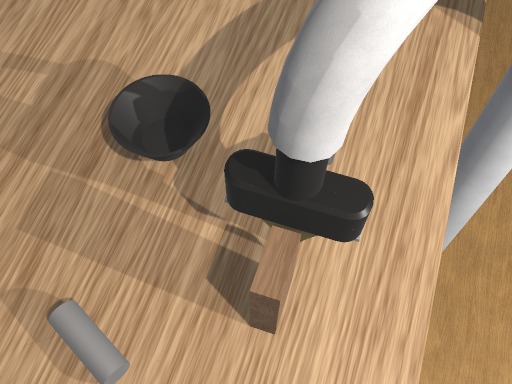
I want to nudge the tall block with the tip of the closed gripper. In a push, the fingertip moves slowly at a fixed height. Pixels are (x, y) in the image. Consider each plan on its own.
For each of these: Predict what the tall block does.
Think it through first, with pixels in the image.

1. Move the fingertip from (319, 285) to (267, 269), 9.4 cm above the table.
Center of mass: (273, 283)
The push is 9.4 cm up, and the edge of the base is 1.3 cm past the center of mass.
Tipping takes table friction over about 0.1, and most tables have more.
Answer: It starts to tip over.

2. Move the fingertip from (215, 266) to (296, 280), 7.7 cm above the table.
Center of mass: (273, 283)
The push is 7.7 cm up, and the edge of the base is 1.4 cm past the center of mass.
Tipping takes table friction over about 0.2, and most tables have more.
Answer: It starts to tip over.
